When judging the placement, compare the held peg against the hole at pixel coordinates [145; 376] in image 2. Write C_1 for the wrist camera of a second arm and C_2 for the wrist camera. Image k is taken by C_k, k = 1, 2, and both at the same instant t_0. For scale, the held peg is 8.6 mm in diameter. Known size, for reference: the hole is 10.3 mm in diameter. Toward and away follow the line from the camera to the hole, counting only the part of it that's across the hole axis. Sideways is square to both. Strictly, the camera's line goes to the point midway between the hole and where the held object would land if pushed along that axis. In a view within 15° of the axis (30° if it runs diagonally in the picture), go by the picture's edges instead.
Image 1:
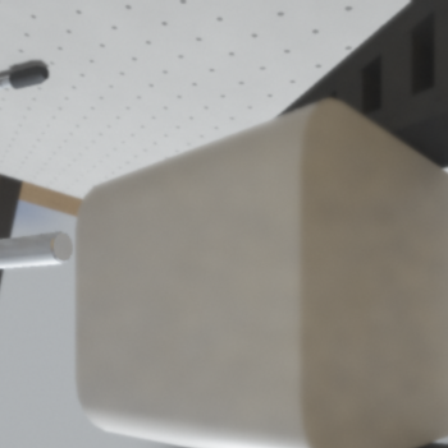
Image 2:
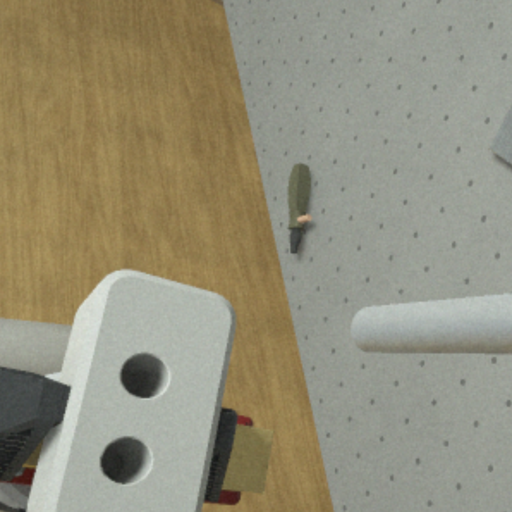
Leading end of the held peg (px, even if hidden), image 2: (369, 329)
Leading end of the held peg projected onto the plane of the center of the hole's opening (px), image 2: (250, 373)

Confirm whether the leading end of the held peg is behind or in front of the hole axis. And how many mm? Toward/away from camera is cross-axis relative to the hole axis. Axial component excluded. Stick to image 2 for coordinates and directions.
Behind, 23.1 mm

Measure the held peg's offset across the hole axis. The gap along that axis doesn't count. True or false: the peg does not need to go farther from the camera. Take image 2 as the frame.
True
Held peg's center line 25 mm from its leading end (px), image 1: (5, 253)
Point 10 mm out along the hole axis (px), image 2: (156, 370)
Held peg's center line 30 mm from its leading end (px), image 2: (470, 325)
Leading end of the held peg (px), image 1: (63, 247)
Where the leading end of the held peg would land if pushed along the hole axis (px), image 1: (261, 198)
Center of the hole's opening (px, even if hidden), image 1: (242, 331)

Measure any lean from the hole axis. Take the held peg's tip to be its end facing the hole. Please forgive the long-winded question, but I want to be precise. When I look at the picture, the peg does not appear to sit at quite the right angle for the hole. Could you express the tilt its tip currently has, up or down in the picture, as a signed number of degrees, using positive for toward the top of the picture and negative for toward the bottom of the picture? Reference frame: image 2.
+9°

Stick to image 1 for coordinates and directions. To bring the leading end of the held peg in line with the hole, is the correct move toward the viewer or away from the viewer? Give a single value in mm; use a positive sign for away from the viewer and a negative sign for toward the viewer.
-10.2

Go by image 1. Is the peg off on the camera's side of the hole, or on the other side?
the other side
